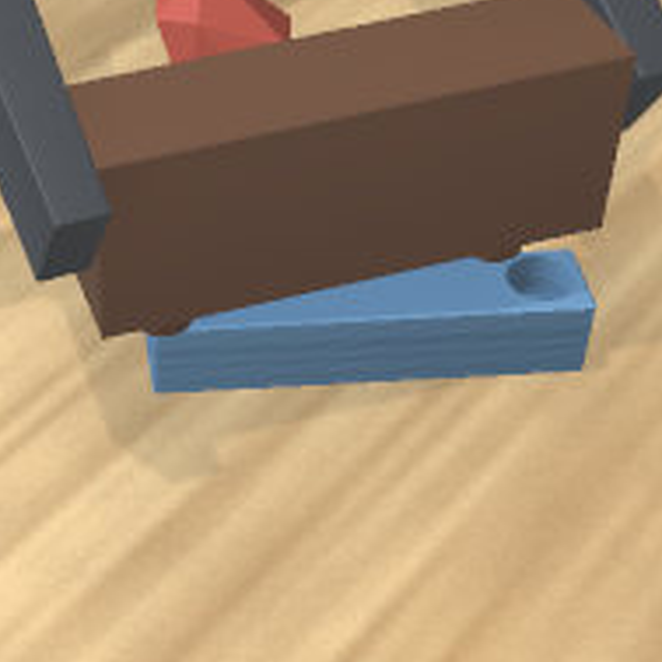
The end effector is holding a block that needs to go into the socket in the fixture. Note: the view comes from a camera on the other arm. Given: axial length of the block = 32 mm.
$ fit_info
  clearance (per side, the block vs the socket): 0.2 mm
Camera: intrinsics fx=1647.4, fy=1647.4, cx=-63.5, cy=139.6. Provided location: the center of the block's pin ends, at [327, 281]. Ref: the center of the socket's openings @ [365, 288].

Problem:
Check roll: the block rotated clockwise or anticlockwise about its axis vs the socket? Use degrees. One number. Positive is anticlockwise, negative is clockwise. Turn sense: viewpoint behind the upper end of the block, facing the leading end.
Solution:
12.5

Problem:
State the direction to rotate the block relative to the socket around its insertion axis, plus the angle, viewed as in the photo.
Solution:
clockwise, 12.5°

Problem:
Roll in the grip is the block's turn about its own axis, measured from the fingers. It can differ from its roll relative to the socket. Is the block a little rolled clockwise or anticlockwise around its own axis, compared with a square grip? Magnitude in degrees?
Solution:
Clockwise, 4.3°

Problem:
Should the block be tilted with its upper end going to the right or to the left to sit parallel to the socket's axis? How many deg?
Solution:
Right, 0.3°

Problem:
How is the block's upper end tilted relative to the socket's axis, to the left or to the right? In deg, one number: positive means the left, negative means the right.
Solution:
0.3

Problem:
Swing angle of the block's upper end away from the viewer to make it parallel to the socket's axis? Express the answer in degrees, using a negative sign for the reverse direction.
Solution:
0.9

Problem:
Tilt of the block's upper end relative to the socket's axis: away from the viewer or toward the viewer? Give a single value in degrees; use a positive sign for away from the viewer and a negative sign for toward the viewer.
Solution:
-0.9

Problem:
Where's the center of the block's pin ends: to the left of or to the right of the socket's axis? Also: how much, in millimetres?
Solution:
Left, 4 mm

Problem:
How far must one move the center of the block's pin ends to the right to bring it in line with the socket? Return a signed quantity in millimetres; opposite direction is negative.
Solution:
4
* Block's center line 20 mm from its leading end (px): [336, 154]
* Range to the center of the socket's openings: 20.9 cm
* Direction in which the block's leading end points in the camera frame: [0.10, 0.78, 0.62]
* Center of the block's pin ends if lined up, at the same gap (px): [365, 281]
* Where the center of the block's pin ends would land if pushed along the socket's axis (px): [327, 287]
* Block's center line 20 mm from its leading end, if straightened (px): [337, 152]
